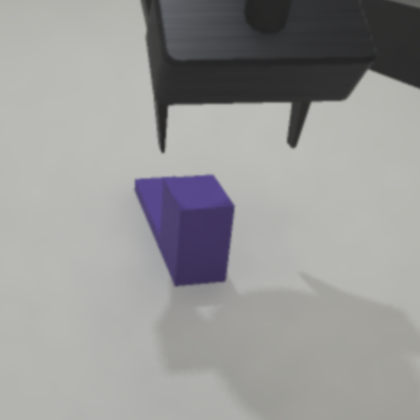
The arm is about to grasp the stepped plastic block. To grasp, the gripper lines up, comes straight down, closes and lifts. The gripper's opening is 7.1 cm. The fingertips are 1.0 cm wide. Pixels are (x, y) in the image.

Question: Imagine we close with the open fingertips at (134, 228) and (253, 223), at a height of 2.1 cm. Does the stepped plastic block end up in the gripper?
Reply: Yes
